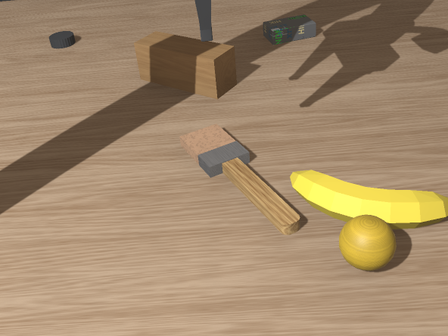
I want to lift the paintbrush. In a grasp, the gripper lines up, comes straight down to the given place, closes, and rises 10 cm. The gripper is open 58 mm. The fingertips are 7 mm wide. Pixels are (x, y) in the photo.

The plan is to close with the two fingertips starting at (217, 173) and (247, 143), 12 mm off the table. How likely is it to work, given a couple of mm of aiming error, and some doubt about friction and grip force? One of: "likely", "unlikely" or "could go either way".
could go either way
